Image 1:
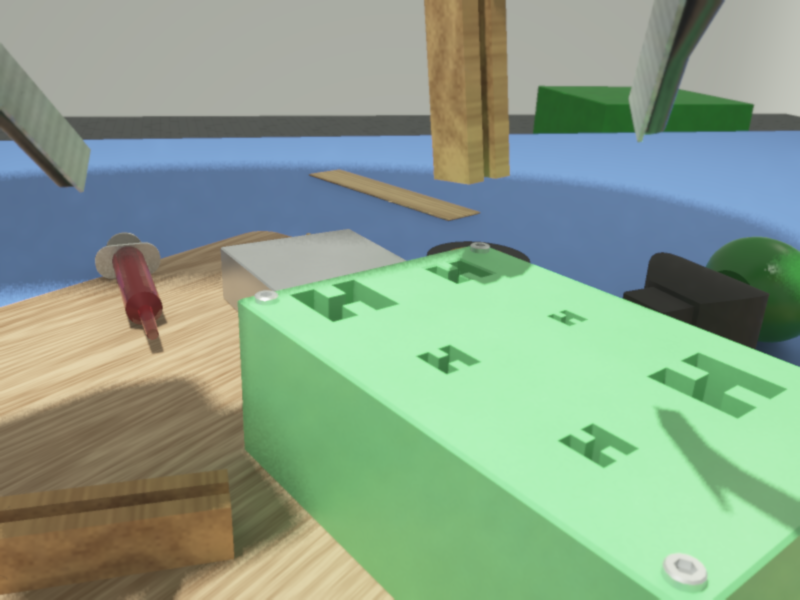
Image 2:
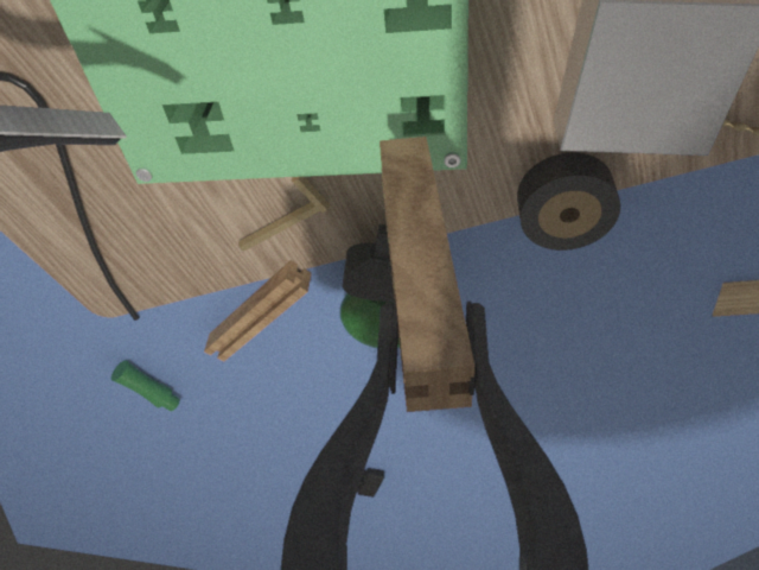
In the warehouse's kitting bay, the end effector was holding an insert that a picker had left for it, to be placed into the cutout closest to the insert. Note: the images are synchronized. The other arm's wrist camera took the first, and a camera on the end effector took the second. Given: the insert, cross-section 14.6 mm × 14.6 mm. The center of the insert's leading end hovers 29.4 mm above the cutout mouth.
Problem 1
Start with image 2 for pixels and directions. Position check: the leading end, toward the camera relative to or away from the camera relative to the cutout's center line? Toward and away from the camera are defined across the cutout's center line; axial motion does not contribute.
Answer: toward
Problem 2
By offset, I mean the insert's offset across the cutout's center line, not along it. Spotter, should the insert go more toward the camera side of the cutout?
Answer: No
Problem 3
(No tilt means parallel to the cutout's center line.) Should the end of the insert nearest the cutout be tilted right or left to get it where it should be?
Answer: right
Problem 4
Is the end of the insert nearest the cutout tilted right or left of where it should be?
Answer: left
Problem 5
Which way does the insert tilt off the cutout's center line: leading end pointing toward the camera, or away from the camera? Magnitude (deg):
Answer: away, 3°
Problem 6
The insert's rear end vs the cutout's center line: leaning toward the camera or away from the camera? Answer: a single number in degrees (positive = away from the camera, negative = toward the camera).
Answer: -3
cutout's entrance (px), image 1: (458, 270)
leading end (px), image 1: (471, 177)
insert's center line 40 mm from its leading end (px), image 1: (465, 20)
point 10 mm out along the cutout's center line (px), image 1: (461, 238)
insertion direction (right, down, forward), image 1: [-0.04, 0.92, 0.38]
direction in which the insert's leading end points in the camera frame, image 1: [0.07, 0.94, 0.33]
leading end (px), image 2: (403, 158)
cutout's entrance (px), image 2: (423, 116)
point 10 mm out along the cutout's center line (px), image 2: (422, 132)
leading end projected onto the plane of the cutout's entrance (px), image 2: (406, 108)
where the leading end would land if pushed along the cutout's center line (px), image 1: (463, 278)
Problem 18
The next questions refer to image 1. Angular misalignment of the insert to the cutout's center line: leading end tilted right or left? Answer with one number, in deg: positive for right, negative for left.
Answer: +7
